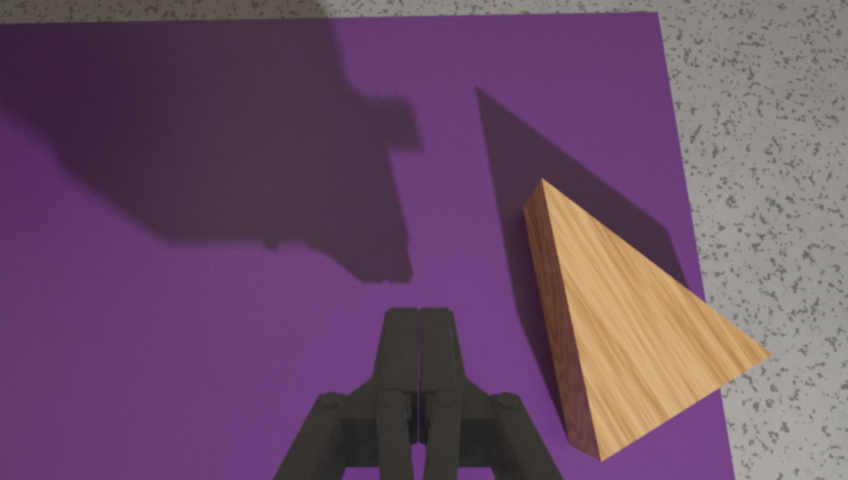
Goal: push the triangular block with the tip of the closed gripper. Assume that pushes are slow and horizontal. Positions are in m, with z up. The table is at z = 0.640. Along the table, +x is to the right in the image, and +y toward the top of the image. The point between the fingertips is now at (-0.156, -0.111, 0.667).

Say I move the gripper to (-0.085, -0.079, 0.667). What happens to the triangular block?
It slides, and turns clockwise by about 25° (seen from above).

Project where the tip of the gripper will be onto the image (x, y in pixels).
(624, 240)

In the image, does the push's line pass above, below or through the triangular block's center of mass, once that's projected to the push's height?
Above it

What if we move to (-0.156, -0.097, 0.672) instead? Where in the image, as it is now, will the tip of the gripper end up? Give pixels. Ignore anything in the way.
(419, 287)
